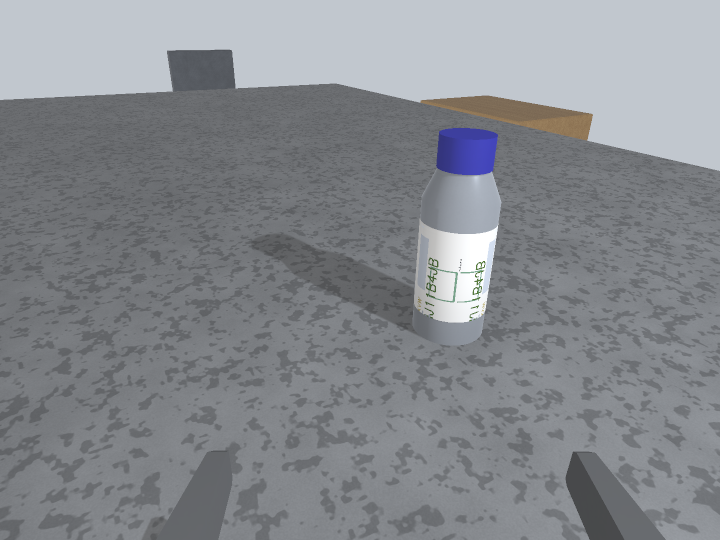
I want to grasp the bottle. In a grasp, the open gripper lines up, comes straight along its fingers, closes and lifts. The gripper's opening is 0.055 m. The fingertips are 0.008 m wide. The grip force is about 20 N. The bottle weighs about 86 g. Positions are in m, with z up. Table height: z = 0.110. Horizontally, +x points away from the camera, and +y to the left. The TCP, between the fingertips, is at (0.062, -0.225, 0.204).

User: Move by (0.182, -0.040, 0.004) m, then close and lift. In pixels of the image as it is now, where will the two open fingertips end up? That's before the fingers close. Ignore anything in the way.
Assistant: (398, 159) and (510, 161)

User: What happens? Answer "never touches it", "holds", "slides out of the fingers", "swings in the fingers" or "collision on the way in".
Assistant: holds

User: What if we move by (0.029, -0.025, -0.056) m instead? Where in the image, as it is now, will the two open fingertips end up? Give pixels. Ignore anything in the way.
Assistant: (371, 526) and (576, 526)

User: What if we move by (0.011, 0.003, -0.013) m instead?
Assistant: (237, 465) and (520, 466)

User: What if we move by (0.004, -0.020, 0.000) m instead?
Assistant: (355, 448) and (679, 448)
